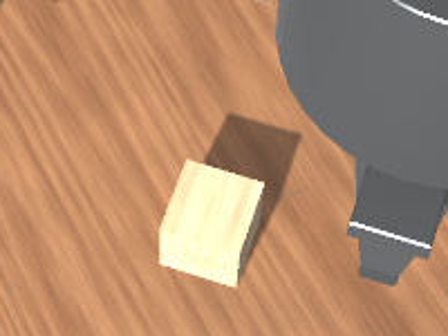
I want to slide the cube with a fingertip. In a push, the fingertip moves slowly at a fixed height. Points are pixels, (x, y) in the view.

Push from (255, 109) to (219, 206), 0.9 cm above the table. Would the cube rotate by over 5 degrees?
No
